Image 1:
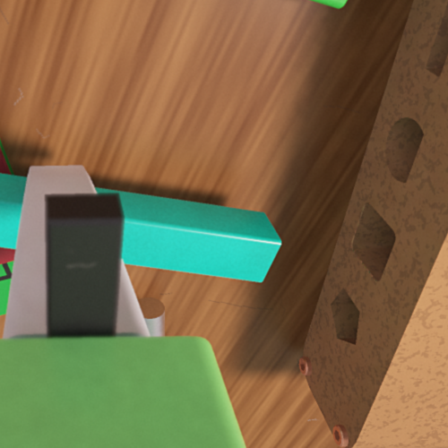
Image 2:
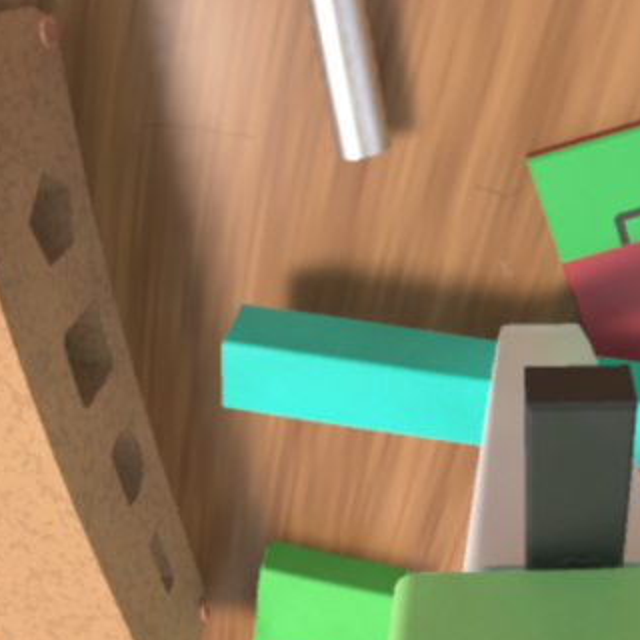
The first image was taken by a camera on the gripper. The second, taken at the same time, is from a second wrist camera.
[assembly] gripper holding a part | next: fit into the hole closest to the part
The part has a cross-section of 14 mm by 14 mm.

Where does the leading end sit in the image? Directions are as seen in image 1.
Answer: (262, 246)
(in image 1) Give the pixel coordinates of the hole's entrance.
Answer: (372, 241)
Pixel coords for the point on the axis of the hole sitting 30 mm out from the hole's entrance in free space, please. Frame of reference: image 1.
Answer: (258, 243)
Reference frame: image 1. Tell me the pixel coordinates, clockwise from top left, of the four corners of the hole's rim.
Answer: (366, 200), (396, 235), (378, 284), (350, 246)
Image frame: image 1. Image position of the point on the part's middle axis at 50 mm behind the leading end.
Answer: (78, 220)
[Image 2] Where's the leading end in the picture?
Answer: (233, 354)
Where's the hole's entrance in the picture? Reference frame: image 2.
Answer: (90, 353)
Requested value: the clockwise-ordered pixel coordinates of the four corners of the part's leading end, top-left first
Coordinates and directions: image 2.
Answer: (243, 301), (242, 365), (222, 408), (222, 341)
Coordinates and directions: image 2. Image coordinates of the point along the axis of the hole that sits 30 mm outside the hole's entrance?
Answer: (237, 349)
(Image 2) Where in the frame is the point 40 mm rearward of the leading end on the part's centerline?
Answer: (455, 387)
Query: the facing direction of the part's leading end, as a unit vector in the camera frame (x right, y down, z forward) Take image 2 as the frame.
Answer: [-0.99, -0.15, -0.09]
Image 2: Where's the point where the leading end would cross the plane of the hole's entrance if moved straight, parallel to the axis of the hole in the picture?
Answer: (87, 357)
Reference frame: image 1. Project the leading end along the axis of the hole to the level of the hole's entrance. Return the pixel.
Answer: (374, 244)
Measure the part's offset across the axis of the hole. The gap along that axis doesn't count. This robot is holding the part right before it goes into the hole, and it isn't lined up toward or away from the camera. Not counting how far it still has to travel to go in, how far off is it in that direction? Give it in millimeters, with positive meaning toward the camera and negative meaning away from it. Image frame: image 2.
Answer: +1.2 mm
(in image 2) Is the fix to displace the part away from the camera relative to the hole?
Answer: Yes
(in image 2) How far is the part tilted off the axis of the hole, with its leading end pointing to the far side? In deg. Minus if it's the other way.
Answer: -6
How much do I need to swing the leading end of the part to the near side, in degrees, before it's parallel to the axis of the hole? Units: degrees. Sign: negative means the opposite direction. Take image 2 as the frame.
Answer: -6
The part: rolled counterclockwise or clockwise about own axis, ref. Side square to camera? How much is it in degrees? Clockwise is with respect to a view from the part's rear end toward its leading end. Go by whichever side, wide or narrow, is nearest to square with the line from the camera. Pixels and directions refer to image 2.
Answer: counterclockwise, 34°
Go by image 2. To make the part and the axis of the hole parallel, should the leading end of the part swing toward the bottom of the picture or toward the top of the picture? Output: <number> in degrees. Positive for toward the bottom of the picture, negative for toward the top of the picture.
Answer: 10
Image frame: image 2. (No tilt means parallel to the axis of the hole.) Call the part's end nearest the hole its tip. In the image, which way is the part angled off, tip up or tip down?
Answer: Tip up
